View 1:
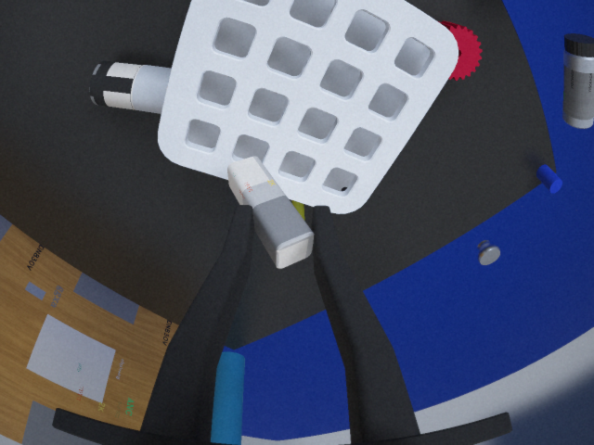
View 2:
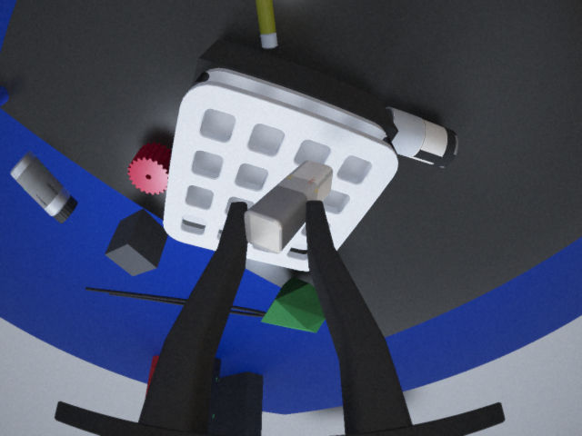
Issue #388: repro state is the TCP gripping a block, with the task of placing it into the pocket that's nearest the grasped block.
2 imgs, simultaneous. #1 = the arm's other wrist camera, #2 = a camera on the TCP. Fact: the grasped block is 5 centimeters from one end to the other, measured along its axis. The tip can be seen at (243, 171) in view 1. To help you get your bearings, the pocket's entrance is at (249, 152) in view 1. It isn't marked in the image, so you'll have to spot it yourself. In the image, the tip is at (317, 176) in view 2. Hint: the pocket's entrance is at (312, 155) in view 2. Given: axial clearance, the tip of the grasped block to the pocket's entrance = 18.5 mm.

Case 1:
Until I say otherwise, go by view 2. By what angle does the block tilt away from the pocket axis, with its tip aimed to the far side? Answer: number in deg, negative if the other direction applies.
14
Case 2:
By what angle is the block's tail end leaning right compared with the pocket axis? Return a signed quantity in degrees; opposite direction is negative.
-26
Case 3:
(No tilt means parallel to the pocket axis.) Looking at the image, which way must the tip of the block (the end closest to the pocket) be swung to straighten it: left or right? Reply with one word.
left
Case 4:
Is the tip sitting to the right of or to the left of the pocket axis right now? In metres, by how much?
0.0012 m right
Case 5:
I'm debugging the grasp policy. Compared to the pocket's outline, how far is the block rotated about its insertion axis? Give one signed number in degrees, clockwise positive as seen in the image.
-22°
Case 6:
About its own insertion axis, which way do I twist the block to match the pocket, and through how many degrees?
Clockwise, through 22 degrees.
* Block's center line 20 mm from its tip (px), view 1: (261, 199)
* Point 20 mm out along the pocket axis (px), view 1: (245, 173)
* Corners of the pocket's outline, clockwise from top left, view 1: (239, 133), (270, 144), (259, 169), (230, 160)
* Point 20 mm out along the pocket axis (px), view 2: (315, 178)
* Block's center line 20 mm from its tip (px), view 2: (298, 195)
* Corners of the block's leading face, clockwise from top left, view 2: (304, 159), (332, 167), (329, 193), (303, 185)
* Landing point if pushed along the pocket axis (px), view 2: (314, 155)
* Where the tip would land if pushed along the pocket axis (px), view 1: (247, 152)
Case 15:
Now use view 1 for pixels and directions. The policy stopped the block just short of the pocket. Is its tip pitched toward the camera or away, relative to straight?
Its tip is pitched toward the camera.
